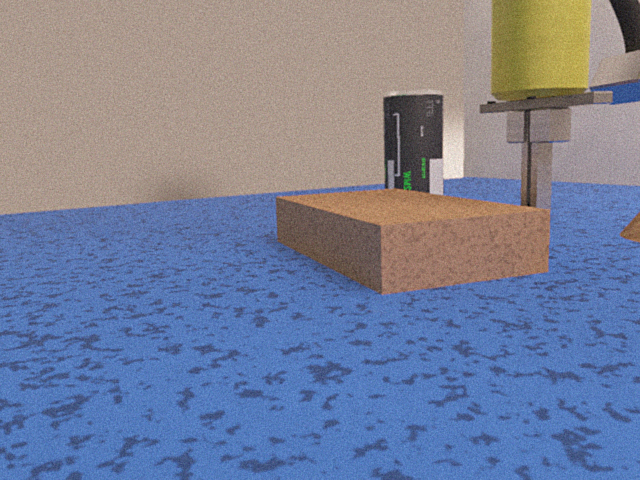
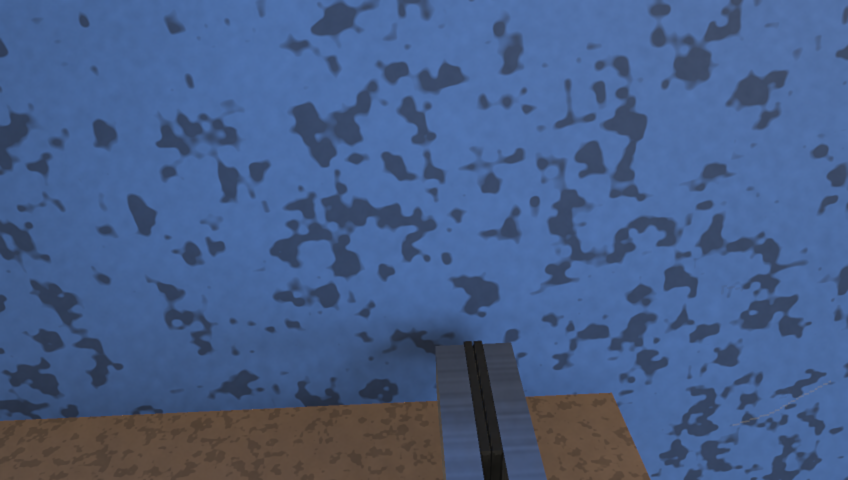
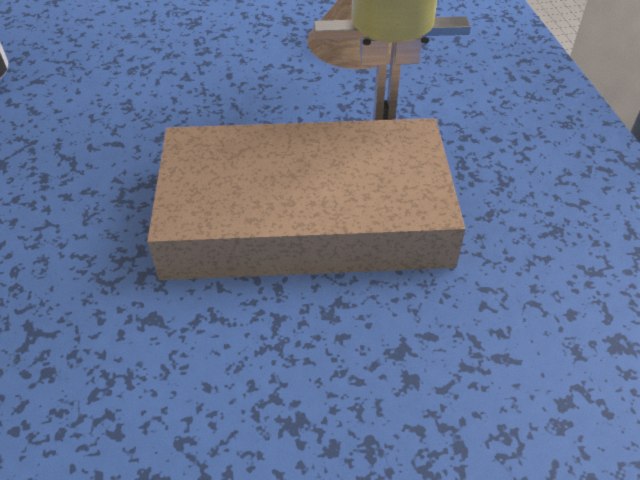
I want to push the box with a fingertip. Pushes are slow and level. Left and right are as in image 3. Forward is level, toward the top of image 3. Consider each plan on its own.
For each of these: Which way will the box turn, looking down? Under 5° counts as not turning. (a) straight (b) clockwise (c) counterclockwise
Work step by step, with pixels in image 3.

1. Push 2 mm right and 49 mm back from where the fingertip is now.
Center of mass: (305, 194)
Path: (382, 134) to (391, 182)
Looking along the push, its line passes 56 mm left of the center of mass.
Pushing on the left turns it clockwise.
Answer: b

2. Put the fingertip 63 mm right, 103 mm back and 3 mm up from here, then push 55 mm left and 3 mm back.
Center of mass: (305, 194)
Path: (502, 241) to (409, 245)
Looking along the push, its line passes 40 mm left of the center of mass.
Pushing on the left turns it clockwise.
Answer: b

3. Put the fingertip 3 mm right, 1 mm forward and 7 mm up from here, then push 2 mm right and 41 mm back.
Center of mass: (305, 194)
Path: (387, 126) to (394, 166)
Looking along the push, its line passes 59 mm left of the center of mass.
Pushing on the left turns it clockwise.
Answer: b

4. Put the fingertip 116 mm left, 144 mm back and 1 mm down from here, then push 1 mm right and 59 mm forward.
Center of mass: (305, 194)
Path: (189, 303) to (202, 225)
Looking along the push, its line passes 62 mm left of the center of mass.
Pushing on the left turns it clockwise.
Answer: b

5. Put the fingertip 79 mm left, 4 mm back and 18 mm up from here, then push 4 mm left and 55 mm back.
Center of mass: (305, 194)
Path: (267, 116) to (255, 172)
Looking along the push, its line passes 31 mm right of the center of mass.
Pushing on the right turns it counterclockwise.
Answer: c
